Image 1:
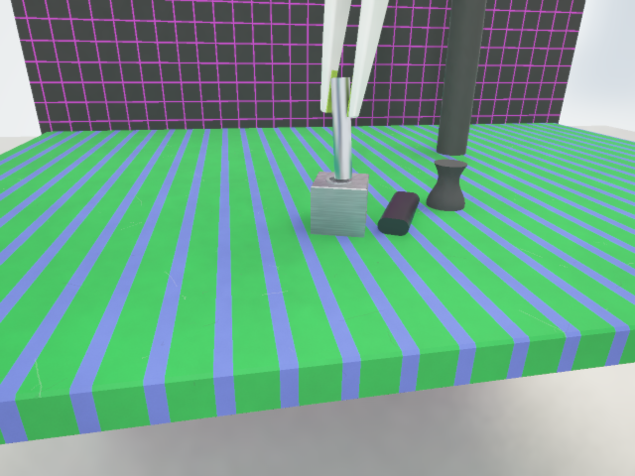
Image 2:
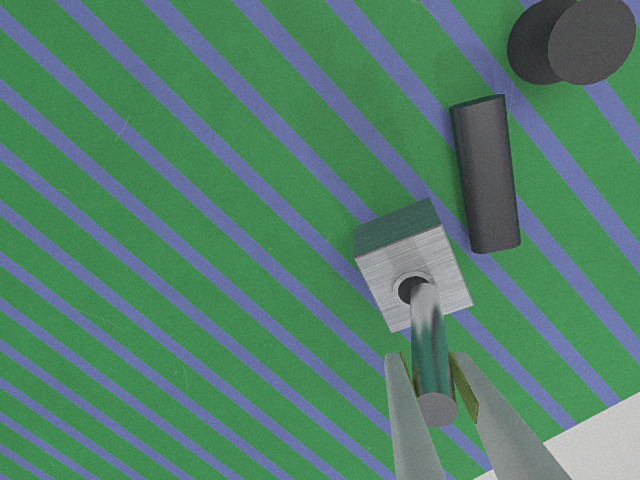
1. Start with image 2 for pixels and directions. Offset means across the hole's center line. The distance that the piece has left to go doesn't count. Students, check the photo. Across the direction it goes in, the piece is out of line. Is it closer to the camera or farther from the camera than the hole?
Farther

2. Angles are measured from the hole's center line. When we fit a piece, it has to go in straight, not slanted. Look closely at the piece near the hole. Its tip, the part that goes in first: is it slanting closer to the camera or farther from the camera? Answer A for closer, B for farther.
B

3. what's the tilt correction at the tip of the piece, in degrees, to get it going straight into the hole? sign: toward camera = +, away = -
+2.6°

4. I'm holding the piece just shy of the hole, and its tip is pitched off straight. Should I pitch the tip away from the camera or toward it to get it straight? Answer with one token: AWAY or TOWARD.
TOWARD

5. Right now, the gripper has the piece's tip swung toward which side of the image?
Right

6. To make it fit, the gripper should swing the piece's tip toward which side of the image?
Left

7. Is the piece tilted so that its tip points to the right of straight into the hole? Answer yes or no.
yes

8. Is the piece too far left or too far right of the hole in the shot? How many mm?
Right, 5 mm
